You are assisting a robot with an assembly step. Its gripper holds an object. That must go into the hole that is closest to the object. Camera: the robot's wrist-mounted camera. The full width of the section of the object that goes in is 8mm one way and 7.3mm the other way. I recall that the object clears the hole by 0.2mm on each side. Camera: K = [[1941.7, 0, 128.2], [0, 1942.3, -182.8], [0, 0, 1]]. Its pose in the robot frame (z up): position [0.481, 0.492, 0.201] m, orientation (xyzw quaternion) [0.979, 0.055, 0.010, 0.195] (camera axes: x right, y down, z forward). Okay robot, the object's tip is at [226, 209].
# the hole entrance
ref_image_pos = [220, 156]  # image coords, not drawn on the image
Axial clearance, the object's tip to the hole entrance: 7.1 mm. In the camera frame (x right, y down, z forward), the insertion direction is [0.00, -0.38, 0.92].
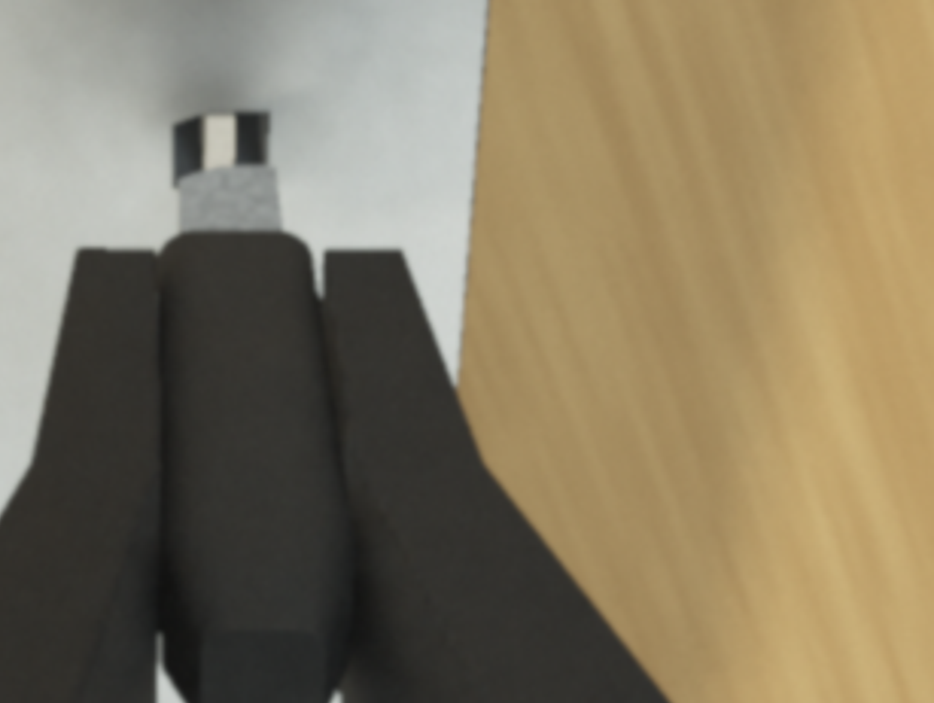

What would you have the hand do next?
It's lined up and straight, so guide it straight in.
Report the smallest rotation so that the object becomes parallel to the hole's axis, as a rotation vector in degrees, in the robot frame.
[0, 0, 0]
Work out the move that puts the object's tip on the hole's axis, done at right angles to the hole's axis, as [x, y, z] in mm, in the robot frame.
[-0.2, 0.1, 0.0]
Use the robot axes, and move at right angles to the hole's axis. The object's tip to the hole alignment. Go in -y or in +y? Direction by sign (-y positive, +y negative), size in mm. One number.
-0.1
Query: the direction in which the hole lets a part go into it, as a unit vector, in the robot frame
[0.00, 0.00, -1.00]
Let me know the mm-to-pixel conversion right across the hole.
12.6
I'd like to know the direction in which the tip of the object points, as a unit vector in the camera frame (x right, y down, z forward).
[0.00, -0.39, 0.92]
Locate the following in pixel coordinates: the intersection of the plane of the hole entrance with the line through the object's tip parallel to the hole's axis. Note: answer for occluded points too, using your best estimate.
[222, 158]
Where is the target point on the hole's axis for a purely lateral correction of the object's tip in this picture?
[224, 207]
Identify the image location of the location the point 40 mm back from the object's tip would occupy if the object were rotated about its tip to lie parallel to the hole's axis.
[256, 608]
